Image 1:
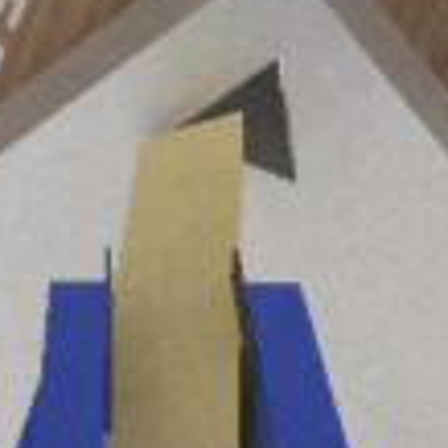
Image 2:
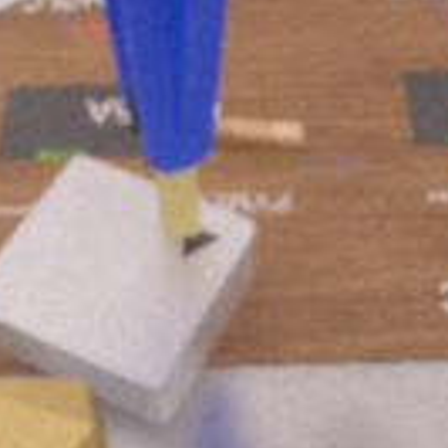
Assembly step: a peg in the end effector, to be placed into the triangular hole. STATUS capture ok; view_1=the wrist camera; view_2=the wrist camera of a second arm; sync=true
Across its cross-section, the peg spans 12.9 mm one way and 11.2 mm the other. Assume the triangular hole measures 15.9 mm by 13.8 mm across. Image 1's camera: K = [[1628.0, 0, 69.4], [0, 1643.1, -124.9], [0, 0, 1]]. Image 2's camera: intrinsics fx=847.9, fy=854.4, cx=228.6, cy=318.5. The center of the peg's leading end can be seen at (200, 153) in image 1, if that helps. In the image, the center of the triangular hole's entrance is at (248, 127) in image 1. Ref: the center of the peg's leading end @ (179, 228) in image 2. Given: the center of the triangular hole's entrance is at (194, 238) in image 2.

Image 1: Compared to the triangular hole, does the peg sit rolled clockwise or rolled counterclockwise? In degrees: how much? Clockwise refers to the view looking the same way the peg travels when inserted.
clockwise, 20°
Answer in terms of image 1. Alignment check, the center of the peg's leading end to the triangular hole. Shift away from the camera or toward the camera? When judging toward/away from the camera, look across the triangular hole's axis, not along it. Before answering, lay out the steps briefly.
Image 1: leading end at (200, 153), triangular hole at (248, 127)
Image 2: leading end at (179, 228), triangular hole at (194, 238)
Let g be the gap along the axis, d the offset away from image 1's camera, and s the offset to the right in image 1
s ≈ -5.1 mm
In image 1 it looks 3.8 mm out along the axis: 0.4 g + 0.92 d + 0.03 s = 3.8
In image 2 it looks 3.8 mm out along the axis: 0.6 g - 0.14 d - 0.79 s = 3.8
Solving: g = 0.6 mm, d = 4.1 mm
Answer: toward
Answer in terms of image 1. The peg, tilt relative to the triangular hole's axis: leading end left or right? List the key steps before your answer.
Leading end at (200, 153)
50 mm back along its center line: (183, 379)
If it were straight, that would be at (158, 385)
The difference has a component of 24.3 px right
At about 11.24 px/mm, that's 24.3 / 11.24 = 2.2 mm
Its rear end leans asin(2.2 / 50) = 3° that way, so its leading end points left
Answer: left
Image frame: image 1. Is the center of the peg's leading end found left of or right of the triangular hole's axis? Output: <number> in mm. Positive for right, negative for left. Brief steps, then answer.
Leading end at (200, 153), triangular hole at (248, 127)
Gap along the axis ≈ 0.6 mm
Pushed straight in, it lands at (201, 151)
Its miss has a component of 43.3 px left
Scale that way ≈ 8.47 px/mm
Offset = 43.3 / 8.47 = 5.1 mm
Answer: -5.1
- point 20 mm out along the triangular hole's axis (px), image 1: (239, 202)
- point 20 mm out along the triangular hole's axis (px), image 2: (190, 200)
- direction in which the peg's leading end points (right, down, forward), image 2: [0.00, 0.49, 0.87]
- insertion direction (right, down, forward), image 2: [0.03, 0.52, 0.85]
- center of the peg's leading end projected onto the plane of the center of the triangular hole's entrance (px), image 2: (179, 229)
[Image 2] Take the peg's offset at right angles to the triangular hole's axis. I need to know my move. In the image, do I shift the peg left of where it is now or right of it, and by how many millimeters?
Right of it, 4.8 mm
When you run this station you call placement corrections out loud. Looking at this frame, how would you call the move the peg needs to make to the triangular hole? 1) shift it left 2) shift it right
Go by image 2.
2
